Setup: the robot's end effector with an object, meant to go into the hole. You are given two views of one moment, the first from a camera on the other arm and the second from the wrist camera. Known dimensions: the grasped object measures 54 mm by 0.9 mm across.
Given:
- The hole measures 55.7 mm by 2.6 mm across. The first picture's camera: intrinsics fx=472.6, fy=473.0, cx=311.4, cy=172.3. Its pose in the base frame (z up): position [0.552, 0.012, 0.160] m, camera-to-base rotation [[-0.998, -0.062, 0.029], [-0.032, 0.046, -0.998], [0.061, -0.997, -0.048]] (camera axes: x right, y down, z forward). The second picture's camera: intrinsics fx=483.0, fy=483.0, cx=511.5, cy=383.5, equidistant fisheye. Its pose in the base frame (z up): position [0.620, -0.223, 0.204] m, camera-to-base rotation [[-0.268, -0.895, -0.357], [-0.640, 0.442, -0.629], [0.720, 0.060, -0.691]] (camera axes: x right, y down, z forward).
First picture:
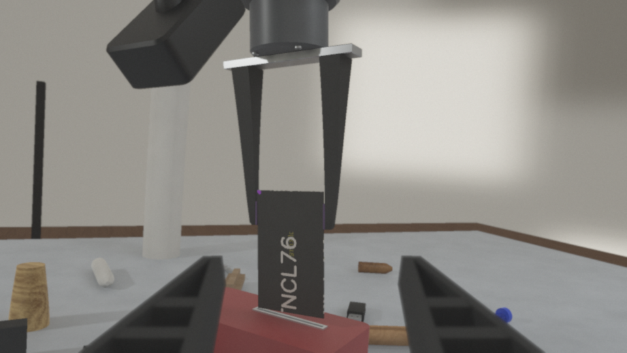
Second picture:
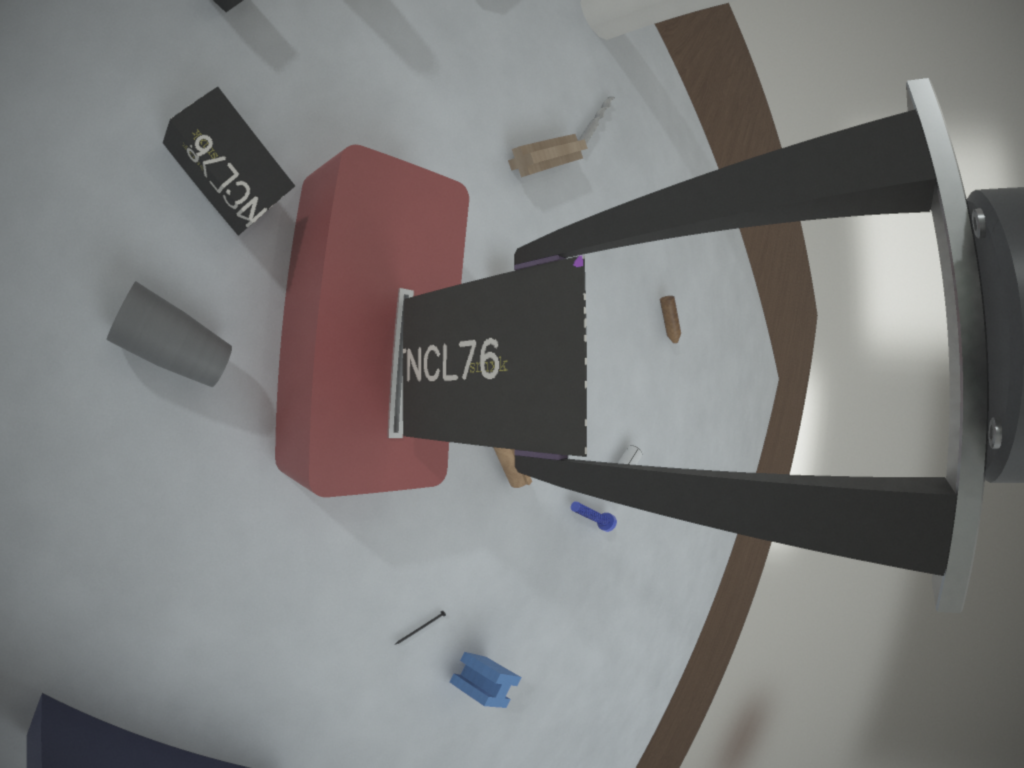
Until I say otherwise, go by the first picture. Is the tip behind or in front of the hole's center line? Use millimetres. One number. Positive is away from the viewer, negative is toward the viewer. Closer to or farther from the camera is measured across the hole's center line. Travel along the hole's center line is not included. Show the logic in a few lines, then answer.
The first picture: tip at (289, 312), hole at (288, 317)
The second picture: tip at (403, 367), hole at (400, 363)
Let g be the gap along the axis, d the offset away from the first picture's camera, and s the offset to the right in the first picture
s ≈ 0.7 mm
In the first picture it looks 2.8 mm out along the axis: 0.94 g + 0.34 d = 2.8
In the second picture it looks 1.2 mm out along the axis: 0.54 g + 0.72 d + 0.43 s = 1.2
Solving: g = 3.5 mm, d = -1.4 mm
Final answer: -1.4

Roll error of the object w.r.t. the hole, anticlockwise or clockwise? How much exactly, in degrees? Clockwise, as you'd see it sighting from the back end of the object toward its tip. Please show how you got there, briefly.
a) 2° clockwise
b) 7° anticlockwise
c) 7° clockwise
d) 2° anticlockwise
Across its tip, its midline runs from (259, 307) to (322, 318)
Matched to the hole, that would run from (260, 307) to (321, 318)
So it's rolled about 2° anticlockwise
Final answer: d

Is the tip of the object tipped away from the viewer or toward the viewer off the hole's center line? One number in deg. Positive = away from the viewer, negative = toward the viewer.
-2

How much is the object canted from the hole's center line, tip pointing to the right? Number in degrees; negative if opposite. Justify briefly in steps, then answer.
Tip at (289, 312)
50 mm back along its center line: (289, 242)
If it were straight, that would be at (294, 242)
The difference has a component of 4.6 px to the left
At about 1.43 px/mm, that's 4.6 / 1.43 = 3.2 mm
Its back end leans asin(3.2 / 50) = 4° that way, so its tip points to the right
Final answer: 4

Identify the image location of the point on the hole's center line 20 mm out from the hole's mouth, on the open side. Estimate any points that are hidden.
(290, 289)

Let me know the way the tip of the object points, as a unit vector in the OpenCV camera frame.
[0.00, 1.00, 0.01]

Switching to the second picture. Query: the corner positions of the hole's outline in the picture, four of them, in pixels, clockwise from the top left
(403, 293), (409, 294), (398, 432), (393, 433)

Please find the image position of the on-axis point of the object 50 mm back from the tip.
(491, 360)

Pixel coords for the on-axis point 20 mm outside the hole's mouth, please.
(430, 365)

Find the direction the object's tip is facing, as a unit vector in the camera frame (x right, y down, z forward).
[-0.72, 0.01, 0.69]

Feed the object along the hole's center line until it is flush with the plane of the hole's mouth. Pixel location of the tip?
(398, 366)

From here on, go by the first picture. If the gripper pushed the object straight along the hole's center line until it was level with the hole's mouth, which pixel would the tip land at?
(289, 317)
